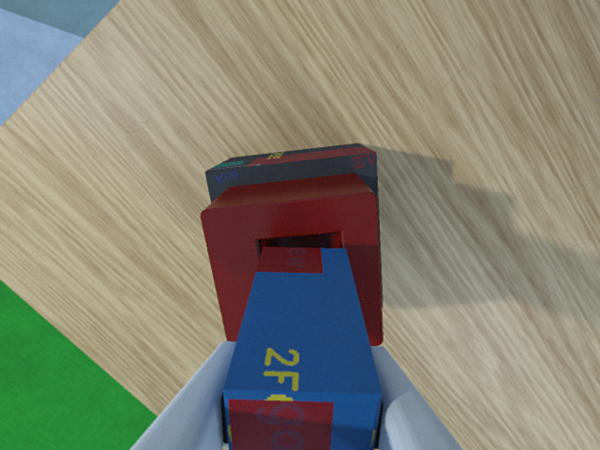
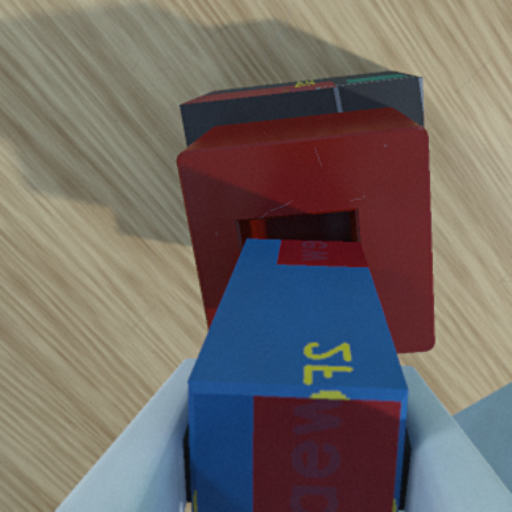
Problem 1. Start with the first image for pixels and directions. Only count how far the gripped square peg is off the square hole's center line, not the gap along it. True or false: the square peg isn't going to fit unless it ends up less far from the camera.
False
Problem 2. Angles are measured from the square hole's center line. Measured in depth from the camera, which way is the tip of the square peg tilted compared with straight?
Toward the camera
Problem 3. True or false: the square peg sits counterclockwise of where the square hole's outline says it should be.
False.
